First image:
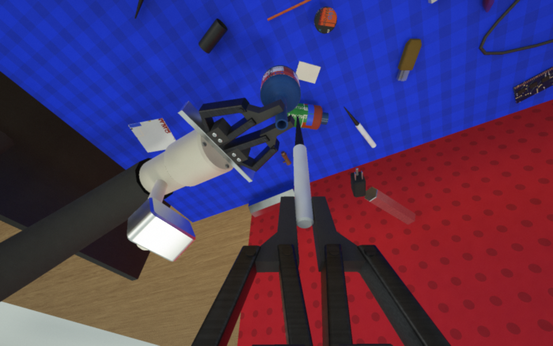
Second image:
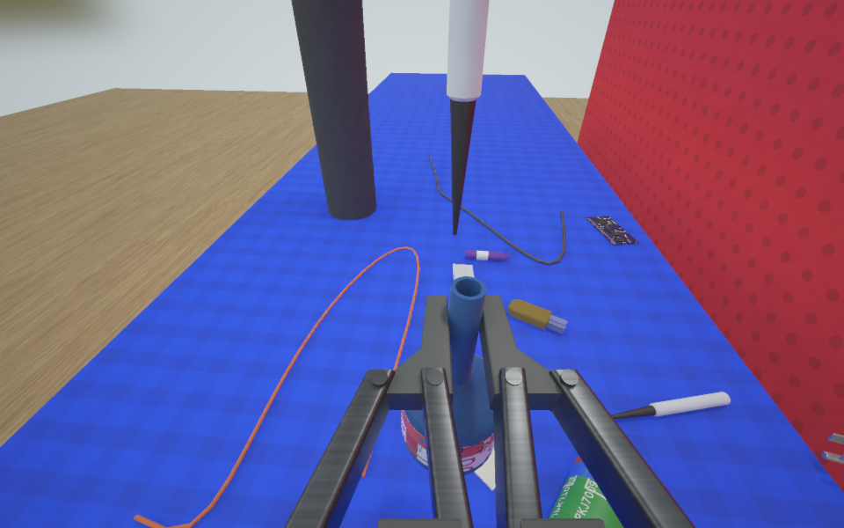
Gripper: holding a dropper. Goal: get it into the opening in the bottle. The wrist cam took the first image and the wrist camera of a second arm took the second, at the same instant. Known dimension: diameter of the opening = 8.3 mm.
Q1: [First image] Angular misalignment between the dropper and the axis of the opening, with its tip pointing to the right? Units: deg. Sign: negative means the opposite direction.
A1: 2

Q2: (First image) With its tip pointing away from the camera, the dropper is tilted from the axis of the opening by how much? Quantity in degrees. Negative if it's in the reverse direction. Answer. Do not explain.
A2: 1

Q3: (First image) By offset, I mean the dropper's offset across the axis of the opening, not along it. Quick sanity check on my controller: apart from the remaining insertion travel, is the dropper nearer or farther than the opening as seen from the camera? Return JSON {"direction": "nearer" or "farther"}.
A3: {"direction": "nearer"}

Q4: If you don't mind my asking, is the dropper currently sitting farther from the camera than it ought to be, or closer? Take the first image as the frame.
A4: closer
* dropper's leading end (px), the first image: (297, 116)
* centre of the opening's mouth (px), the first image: (281, 124)
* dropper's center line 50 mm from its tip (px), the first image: (300, 155)
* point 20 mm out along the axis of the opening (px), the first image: (282, 138)
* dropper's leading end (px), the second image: (454, 234)
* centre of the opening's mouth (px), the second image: (468, 287)
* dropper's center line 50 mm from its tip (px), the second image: (465, 64)
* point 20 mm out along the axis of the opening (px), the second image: (476, 232)
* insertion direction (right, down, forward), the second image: [-0.03, 0.80, 0.60]
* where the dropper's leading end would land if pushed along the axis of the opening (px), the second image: (452, 254)
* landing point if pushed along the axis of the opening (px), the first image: (296, 111)

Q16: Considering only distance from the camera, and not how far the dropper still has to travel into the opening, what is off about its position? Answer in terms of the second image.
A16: It is too far from the camera

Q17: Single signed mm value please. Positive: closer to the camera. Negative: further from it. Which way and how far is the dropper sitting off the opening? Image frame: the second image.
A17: -17
